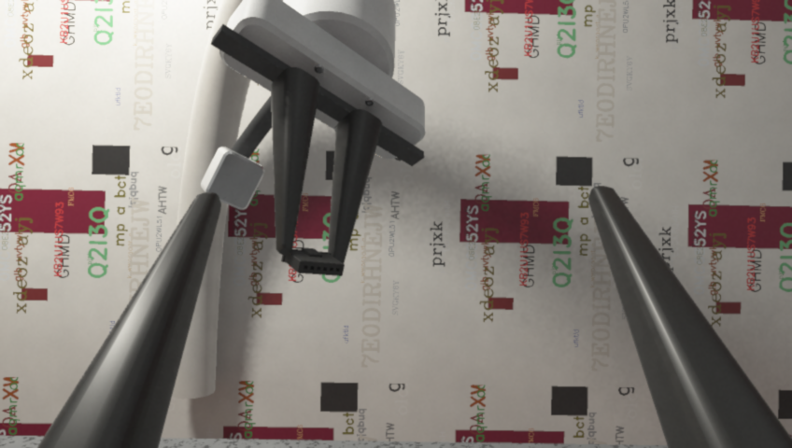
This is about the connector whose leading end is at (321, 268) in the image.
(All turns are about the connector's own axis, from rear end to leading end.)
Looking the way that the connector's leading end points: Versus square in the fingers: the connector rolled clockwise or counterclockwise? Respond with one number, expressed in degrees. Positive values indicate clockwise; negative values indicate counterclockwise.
17

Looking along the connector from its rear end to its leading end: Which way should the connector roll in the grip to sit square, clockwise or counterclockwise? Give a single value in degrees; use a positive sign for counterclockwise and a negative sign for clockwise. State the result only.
17

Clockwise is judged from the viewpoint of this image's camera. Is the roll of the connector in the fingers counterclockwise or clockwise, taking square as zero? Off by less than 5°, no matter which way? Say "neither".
Counterclockwise
